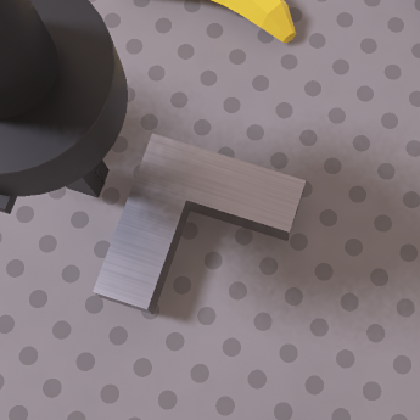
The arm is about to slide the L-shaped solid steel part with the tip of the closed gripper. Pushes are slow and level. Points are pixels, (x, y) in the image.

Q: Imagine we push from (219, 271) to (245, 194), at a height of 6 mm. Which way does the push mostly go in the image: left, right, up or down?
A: up

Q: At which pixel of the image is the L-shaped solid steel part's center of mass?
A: (189, 213)

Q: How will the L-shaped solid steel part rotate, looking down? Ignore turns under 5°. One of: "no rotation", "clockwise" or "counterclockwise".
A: counterclockwise
